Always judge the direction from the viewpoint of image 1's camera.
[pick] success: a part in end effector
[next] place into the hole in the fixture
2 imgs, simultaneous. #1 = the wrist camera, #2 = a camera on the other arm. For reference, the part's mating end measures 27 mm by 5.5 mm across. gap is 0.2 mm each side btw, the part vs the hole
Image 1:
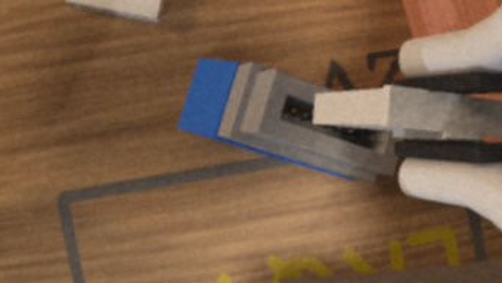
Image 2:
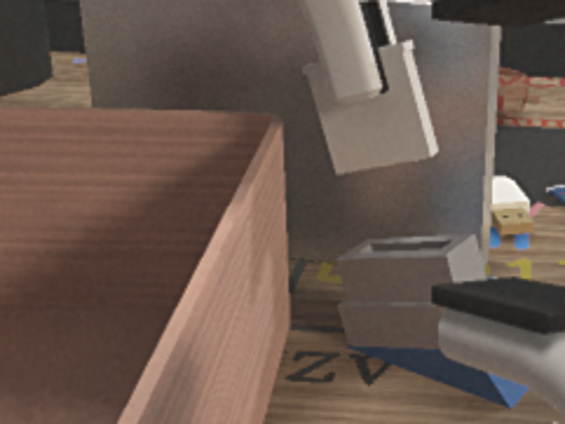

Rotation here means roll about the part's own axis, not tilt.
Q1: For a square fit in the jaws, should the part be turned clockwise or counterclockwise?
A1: counterclockwise

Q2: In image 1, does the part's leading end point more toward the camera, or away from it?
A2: away
